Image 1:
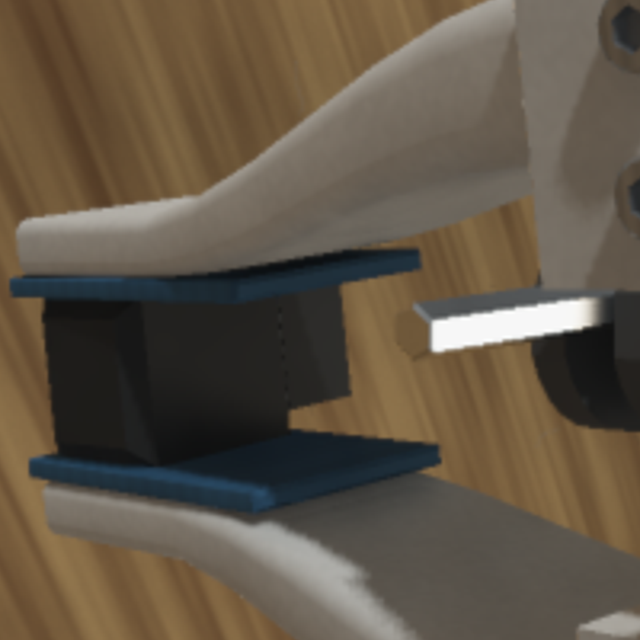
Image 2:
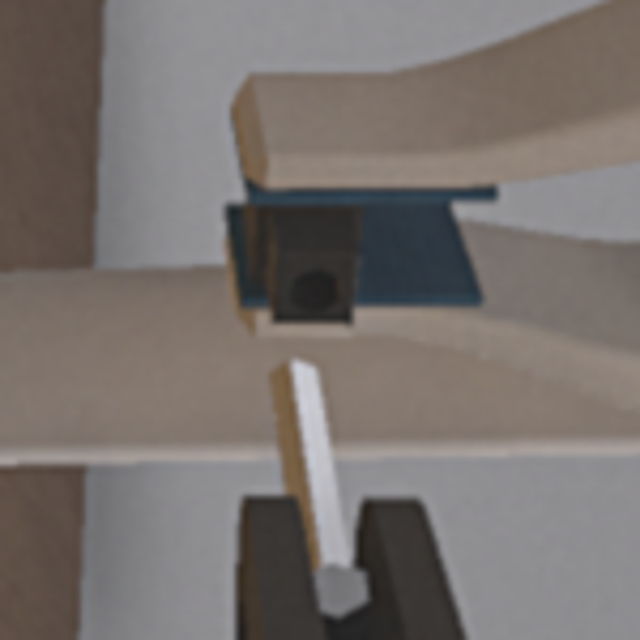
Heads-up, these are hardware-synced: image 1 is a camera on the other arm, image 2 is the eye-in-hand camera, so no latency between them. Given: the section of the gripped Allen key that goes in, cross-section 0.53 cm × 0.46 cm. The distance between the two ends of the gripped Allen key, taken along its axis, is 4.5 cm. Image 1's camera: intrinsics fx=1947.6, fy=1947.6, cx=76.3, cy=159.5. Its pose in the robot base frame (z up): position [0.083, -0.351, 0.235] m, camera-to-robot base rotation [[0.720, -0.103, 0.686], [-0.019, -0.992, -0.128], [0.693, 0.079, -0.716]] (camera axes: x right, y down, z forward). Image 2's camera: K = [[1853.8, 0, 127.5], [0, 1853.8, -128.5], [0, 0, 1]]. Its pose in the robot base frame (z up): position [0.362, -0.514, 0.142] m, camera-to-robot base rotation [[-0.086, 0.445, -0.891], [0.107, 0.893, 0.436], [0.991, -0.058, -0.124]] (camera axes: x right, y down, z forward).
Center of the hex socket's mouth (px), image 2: (316, 291)
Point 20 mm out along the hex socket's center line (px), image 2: (336, 424)
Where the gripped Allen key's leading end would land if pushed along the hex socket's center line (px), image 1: (279, 361)
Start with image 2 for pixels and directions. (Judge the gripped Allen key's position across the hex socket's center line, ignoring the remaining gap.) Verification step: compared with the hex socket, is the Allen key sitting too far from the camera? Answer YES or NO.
NO
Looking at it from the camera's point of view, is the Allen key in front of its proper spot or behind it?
front
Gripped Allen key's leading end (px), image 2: (292, 379)
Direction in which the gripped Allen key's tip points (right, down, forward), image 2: [-0.02, -0.40, 0.92]
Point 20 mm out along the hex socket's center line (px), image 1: (470, 300)
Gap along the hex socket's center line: 16.5 mm
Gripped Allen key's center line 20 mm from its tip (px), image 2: (315, 527)
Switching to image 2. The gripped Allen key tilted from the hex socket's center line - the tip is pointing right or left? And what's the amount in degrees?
1° left
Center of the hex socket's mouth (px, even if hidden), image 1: (310, 334)
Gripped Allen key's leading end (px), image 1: (411, 332)
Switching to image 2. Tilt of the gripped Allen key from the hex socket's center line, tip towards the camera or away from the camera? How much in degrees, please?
2° away
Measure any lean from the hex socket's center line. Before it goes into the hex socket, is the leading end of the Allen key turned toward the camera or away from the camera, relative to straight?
away
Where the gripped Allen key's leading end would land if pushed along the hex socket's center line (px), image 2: (279, 272)
